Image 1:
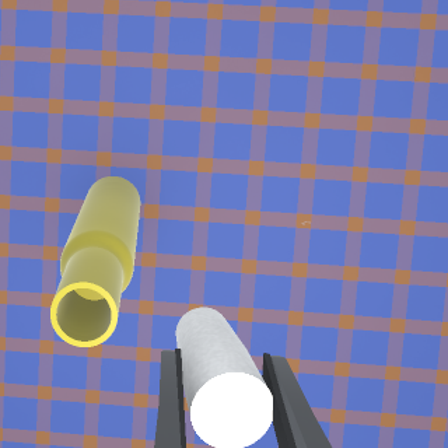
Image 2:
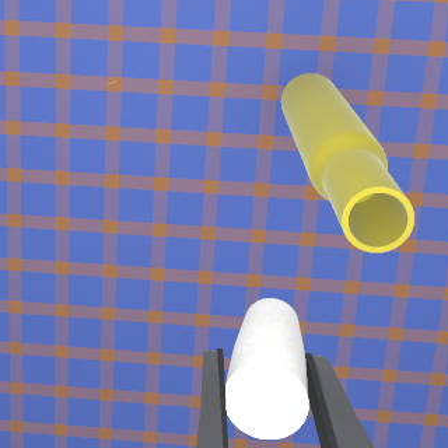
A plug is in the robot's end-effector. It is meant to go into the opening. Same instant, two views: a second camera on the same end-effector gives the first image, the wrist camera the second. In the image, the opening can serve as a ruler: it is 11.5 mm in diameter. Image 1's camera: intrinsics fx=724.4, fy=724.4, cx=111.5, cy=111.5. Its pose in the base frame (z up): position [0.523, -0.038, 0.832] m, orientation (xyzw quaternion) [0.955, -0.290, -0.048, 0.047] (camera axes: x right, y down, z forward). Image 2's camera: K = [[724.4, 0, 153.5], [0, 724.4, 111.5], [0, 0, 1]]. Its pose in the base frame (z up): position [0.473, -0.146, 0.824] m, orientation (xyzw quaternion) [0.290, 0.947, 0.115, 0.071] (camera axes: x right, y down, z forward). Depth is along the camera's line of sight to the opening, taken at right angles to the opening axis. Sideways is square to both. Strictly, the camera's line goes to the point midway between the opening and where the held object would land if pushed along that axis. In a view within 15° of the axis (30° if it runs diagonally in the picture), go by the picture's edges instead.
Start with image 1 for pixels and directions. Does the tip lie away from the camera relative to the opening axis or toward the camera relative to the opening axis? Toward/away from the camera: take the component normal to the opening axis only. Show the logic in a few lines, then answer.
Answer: Image 1: tip at (202, 332), opening at (83, 314)
Image 2: tip at (271, 322), opening at (378, 220)
Let g be the gap along the axis, d the offset away from image 1's camera, and s the offset to the right in image 1
s ≈ 22.2 mm
In image 1 it looks -2.4 mm out along the axis: 0.39 g + 0.9 d - 0.17 s = -2.4
In image 2 it looks 7.1 mm out along the axis: 0.45 g - 0.73 d - 0.51 s = 7.1
Solving: g = 25.5 mm, d = -9.5 mm
Answer: Toward
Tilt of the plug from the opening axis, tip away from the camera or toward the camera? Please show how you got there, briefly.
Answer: Tip at (202, 332)
20 mm back along its center line: (228, 399)
If it were straight, that would be at (210, 391)
The difference has a component of 7.3 px away from the camera
At about 6.67 px/mm, that's 7.3 / 6.67 = 1.1 mm
Its back end leans asin(1.1 / 20) = 3° that way, so its tip points toward the camera
Answer: Toward
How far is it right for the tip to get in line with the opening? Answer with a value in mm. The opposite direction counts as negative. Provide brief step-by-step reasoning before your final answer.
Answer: Tip at (202, 332), opening at (83, 314)
Gap along the axis ≈ 25.3 mm
Pushed straight in, it lands at (194, 279)
Its miss has a component of 108.0 px right
Scale that way ≈ 4.88 px/mm
Offset = 108.0 / 4.88 = 22.1 mm
Answer: -22.1
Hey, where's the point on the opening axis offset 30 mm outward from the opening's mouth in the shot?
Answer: (65, 386)
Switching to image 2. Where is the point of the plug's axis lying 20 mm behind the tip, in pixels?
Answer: (266, 389)
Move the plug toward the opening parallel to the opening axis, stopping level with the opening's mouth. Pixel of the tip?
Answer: (260, 255)
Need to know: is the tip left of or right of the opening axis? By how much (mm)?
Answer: Left, 24.1 mm
